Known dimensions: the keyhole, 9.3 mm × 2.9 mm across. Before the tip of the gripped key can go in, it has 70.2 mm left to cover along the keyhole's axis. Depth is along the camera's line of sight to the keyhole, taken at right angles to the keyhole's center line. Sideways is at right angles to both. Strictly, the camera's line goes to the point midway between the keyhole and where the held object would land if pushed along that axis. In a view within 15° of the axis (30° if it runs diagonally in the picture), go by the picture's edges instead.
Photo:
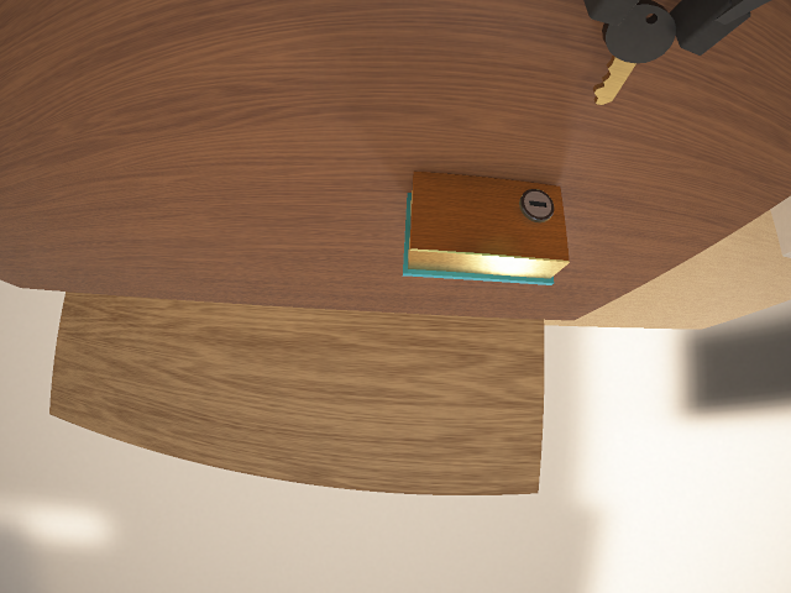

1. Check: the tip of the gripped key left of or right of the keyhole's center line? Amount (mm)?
Left, 2.5 mm
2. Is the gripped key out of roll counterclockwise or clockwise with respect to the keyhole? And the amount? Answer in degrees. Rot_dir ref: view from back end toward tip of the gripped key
Counterclockwise, 3 degrees
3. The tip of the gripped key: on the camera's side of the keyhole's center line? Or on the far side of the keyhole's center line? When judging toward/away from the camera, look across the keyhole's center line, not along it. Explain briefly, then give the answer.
Tip at [597, 102], keyhole at [537, 204]
Gap along the axis ≈ 70.2 mm
Pushed straight in, it lands at [537, 195]
Its miss has a component of 6.6 px away from the camera
Scale that way ≈ 1.57 px/mm
Offset = 6.6 / 1.57 = 4.2 mm
Answer: Far side
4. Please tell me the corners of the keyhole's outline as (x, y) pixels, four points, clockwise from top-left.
[529, 200], [546, 202], [546, 207], [529, 205]
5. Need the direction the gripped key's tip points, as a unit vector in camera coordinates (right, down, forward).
[0.00, 0.25, 0.97]
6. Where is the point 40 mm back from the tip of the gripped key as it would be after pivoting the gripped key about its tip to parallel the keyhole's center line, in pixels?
[648, 18]
